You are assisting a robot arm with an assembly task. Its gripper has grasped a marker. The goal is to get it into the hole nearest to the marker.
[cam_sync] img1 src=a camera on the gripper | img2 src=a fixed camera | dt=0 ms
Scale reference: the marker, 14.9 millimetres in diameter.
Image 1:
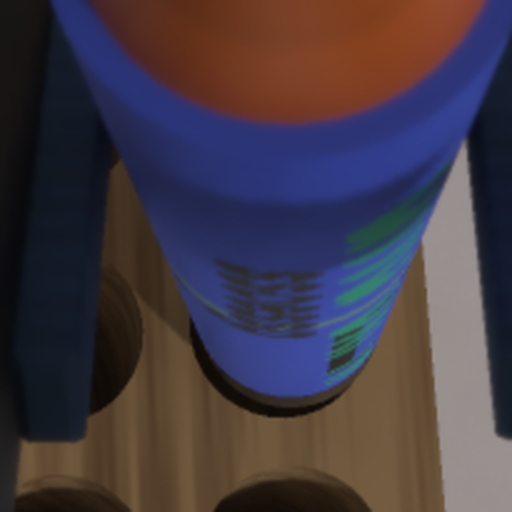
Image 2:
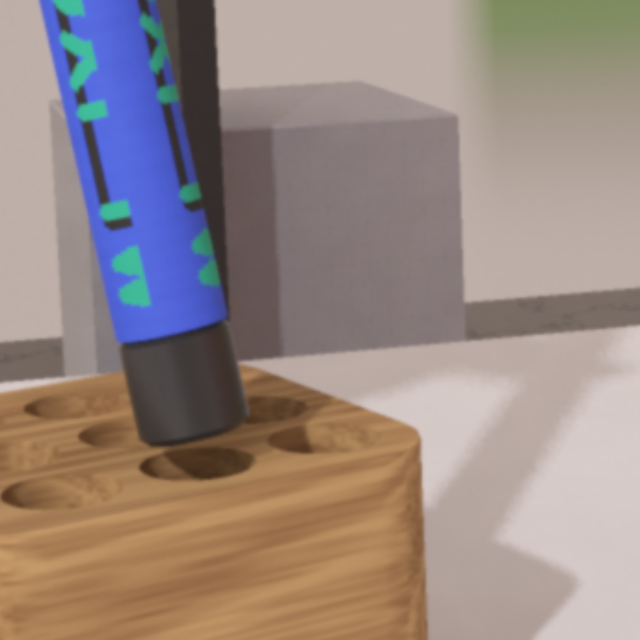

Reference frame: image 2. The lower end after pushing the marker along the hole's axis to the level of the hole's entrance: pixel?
(197, 464)

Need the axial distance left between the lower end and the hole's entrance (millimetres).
4 mm

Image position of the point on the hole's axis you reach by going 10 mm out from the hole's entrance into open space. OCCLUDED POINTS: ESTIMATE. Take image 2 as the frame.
(194, 389)

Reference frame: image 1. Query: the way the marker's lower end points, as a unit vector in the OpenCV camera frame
[0.00, 0.26, 0.97]

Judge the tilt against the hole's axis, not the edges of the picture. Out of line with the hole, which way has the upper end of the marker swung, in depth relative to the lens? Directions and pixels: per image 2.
Away from the lens

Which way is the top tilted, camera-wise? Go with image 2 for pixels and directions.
Away from the camera.

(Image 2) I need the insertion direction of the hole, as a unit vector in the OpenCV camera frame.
[0.04, 0.99, 0.12]

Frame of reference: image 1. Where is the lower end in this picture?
(290, 317)

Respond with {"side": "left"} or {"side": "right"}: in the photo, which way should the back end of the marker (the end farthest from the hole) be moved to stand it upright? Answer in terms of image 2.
{"side": "right"}

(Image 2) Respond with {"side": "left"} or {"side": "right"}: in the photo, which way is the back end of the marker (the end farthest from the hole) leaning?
{"side": "left"}

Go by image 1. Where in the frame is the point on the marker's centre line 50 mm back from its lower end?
(289, 233)

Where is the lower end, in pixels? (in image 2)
(196, 433)

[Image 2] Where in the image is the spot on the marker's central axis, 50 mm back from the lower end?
(111, 60)

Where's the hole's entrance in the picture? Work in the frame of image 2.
(197, 463)

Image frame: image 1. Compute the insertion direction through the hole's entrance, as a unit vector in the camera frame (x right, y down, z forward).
[-0.17, 0.36, 0.92]

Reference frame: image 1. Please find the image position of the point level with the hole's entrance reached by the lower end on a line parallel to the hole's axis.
(281, 327)

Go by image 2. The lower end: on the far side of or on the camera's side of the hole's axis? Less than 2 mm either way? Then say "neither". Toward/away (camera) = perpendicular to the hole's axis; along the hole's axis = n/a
neither

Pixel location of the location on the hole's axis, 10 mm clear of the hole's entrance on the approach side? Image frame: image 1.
(300, 300)

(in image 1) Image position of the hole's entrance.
(280, 326)
